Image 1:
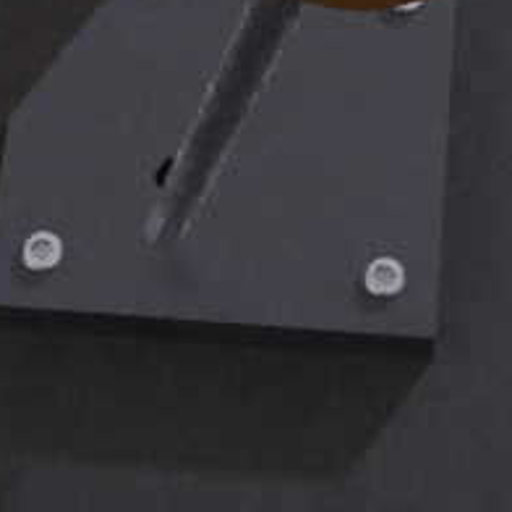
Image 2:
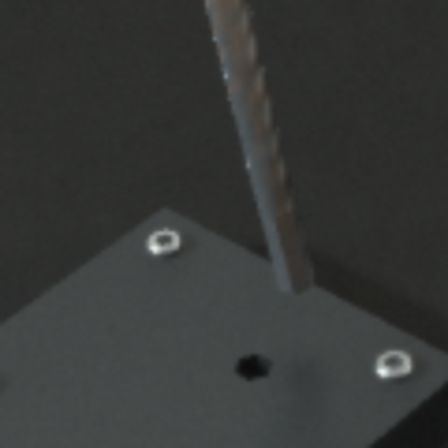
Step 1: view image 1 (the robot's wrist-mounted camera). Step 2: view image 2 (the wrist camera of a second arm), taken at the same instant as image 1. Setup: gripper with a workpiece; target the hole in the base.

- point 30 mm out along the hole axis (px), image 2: (234, 141)
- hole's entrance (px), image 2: (253, 367)
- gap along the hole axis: 6.3 mm
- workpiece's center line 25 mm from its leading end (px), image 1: (204, 149)
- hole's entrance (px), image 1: (175, 177)
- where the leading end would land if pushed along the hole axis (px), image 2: (300, 329)
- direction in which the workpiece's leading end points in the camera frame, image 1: [-0.23, 0.47, 0.85]
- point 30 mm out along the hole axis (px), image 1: (156, 69)
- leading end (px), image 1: (163, 232)
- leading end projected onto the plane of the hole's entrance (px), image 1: (167, 251)
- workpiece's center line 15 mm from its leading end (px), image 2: (267, 166)

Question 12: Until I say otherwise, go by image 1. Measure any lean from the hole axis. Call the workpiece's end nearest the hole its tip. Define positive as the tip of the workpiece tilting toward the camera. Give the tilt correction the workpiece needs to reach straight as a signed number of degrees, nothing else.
3

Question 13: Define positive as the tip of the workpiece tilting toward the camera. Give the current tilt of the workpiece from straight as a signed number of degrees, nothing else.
-3

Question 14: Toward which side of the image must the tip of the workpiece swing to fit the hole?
Right

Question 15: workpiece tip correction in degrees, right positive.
12

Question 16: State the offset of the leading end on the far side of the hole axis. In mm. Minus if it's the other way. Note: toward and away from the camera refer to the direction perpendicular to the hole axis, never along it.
-7.4

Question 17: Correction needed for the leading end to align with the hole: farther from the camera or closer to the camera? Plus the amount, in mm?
7.4 mm farther
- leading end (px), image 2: (297, 285)
